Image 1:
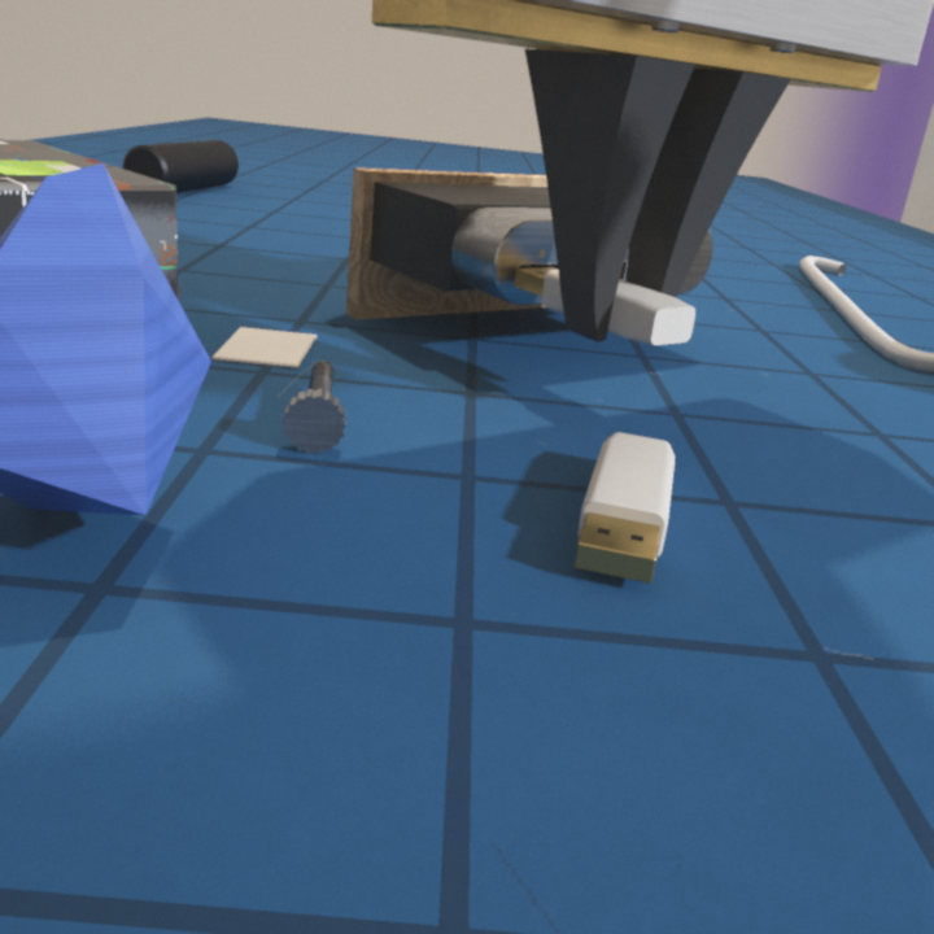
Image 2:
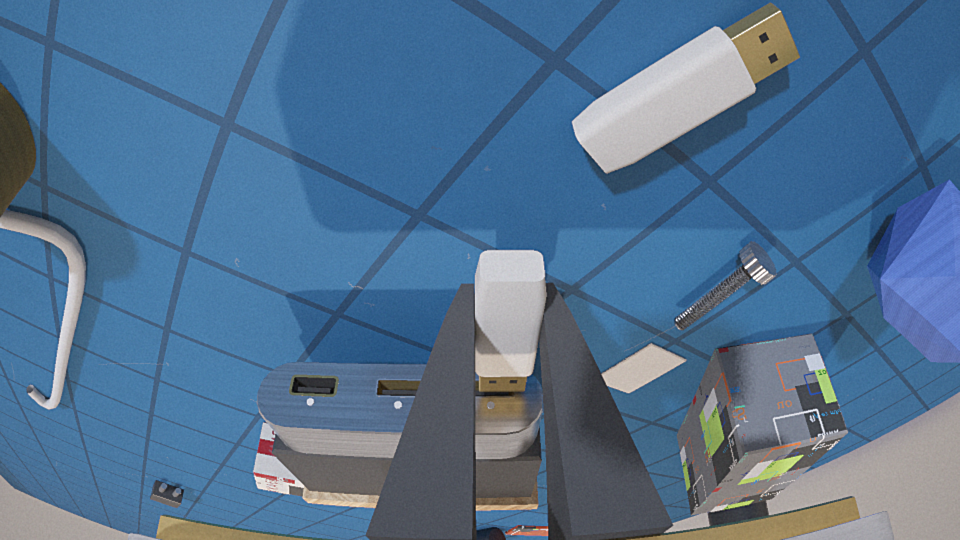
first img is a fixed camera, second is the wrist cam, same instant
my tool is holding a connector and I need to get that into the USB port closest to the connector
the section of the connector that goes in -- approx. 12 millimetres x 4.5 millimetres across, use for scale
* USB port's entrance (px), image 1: (538, 274)
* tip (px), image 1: (533, 276)
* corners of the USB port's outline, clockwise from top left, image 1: (520, 265), (558, 264), (555, 282), (518, 284)
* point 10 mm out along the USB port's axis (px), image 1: (564, 283)
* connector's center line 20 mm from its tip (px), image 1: (586, 295)
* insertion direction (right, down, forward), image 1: [-0.57, -0.37, 0.73]
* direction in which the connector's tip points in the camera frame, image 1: [-0.56, -0.36, 0.74]
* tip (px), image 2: (501, 384)
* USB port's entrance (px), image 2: (490, 388)
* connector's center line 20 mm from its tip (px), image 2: (505, 344)
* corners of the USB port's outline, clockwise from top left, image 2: (467, 380), (513, 380), (513, 395), (467, 396)
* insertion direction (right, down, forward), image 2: [0.01, 0.65, 0.76]
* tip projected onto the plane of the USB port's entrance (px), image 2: (501, 387)
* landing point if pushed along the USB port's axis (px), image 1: (529, 275)
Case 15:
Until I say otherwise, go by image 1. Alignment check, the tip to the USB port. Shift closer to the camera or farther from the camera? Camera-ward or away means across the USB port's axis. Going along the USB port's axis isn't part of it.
farther
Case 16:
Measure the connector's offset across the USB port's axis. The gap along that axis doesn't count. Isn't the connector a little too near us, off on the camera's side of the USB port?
Yes
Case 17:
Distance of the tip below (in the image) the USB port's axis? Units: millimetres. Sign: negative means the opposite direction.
+1.0
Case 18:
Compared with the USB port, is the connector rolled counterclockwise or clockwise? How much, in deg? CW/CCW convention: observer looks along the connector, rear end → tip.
0 degrees
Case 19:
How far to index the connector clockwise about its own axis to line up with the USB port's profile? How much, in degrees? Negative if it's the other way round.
0
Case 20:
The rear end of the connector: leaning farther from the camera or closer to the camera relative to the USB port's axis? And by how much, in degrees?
1 degree closer
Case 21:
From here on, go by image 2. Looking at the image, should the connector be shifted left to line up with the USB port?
Yes
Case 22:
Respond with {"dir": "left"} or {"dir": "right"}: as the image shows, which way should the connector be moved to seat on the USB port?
{"dir": "left"}
